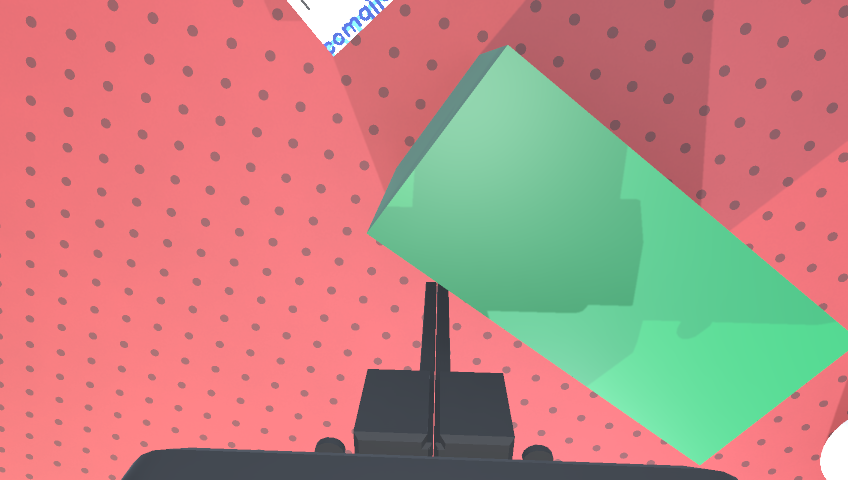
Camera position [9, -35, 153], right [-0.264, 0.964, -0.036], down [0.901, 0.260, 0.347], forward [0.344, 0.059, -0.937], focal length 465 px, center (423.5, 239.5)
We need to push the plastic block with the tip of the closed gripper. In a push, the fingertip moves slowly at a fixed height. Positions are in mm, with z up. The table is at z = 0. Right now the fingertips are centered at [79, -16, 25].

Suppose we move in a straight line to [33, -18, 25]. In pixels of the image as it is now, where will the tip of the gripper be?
[474, 171]

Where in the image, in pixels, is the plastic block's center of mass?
[576, 234]

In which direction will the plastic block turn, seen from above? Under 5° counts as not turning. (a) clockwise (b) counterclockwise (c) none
a

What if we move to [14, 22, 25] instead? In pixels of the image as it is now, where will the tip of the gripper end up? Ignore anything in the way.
[639, 146]

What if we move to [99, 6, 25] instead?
[485, 383]

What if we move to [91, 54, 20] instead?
[625, 389]
